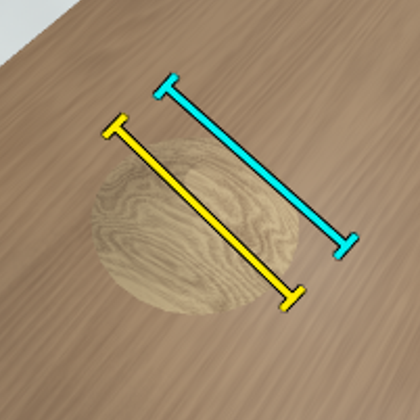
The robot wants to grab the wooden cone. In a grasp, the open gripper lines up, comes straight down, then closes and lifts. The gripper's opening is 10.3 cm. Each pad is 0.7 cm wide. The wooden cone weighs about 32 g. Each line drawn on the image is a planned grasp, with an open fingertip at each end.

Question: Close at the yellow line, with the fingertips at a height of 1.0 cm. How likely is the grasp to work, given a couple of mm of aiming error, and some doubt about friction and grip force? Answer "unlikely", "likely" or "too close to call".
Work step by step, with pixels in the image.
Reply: Open fingertips: (114, 126) and (292, 298)
Way in: clear.
The fingers overlap it by 1.5 cm from their tips.
They meet a corner or a slope.
That's too steep for friction to hold.
Answer: unlikely
